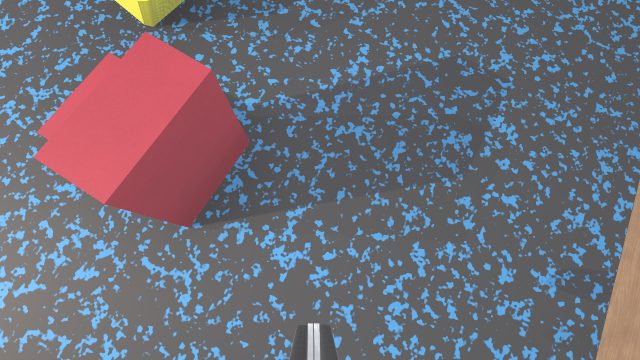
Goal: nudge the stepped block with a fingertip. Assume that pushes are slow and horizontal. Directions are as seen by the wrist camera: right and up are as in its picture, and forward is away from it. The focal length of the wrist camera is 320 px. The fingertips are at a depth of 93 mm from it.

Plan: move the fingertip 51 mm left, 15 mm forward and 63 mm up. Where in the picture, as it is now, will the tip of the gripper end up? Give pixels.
(163, 123)

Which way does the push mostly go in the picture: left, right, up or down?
up

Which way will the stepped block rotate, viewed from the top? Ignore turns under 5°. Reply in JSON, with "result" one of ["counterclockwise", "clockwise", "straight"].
{"result": "counterclockwise"}
